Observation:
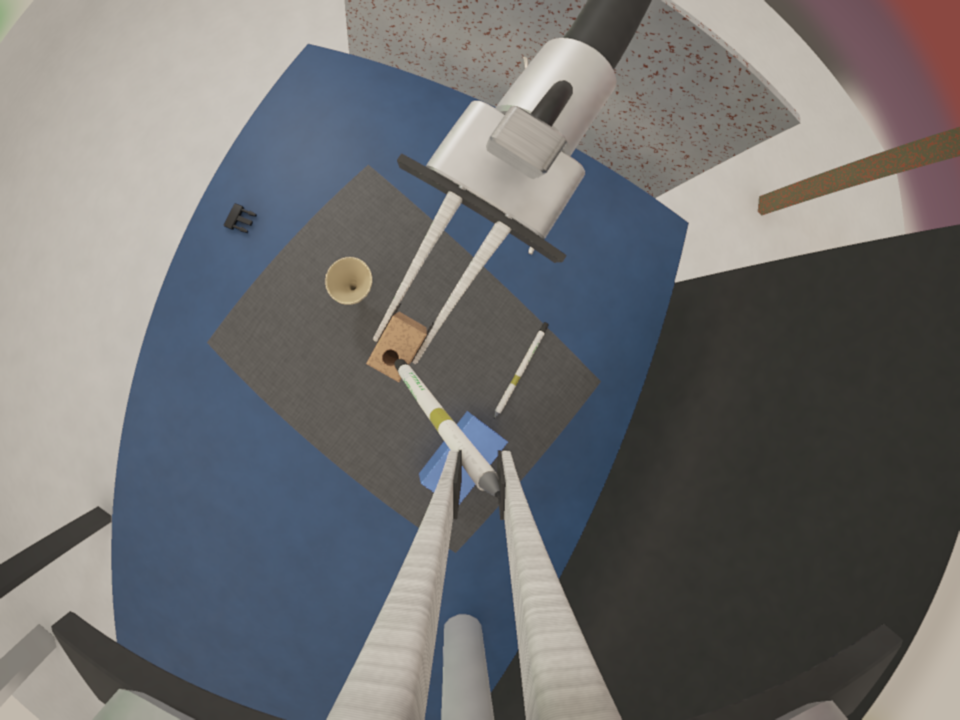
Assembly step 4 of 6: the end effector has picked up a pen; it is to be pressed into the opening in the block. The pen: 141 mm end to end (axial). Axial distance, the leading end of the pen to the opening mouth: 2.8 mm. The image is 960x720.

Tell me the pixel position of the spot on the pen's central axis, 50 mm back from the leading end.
[420, 392]
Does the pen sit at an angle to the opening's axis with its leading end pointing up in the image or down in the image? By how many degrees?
up, 7.0°
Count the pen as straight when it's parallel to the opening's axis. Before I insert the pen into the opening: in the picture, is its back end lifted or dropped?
Dropped
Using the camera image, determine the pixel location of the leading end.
[400, 364]
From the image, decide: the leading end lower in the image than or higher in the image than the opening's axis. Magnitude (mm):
lower, 3.5 mm
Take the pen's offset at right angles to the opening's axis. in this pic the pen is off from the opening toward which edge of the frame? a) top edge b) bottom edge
b
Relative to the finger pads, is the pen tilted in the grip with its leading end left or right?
left
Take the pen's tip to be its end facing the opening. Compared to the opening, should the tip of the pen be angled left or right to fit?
Right.
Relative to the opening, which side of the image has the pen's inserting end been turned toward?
Left
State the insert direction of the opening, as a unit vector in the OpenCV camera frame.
[-0.14, -0.17, 0.98]
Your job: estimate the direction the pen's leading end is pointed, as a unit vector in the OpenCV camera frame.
[-0.39, -0.28, 0.88]
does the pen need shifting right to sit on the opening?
no
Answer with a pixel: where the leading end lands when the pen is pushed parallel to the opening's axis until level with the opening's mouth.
[400, 363]
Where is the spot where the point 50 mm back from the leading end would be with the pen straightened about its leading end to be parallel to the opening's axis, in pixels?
[393, 382]
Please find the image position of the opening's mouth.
[390, 357]
